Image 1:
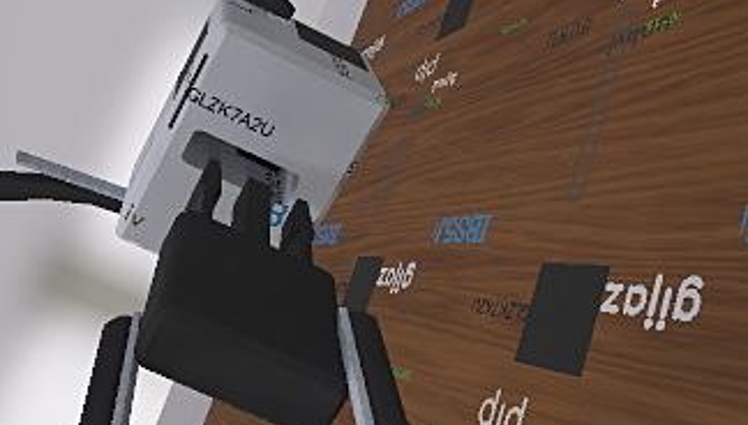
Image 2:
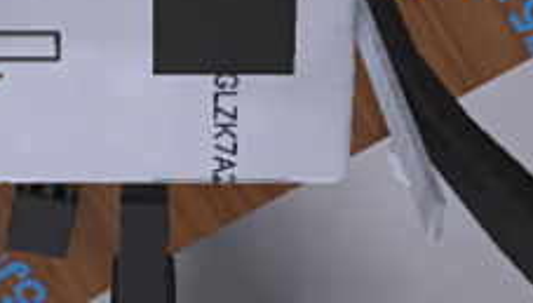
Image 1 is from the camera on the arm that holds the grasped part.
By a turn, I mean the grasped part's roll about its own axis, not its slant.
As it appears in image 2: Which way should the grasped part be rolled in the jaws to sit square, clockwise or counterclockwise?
Clockwise
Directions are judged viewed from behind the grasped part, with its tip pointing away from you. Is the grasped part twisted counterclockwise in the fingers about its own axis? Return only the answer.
No
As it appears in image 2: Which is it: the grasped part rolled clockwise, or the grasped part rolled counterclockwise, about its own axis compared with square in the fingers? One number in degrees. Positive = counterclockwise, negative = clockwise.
27
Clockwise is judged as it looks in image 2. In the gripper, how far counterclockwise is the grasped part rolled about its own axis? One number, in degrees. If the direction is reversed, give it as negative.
27
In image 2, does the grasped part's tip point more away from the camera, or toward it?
Toward
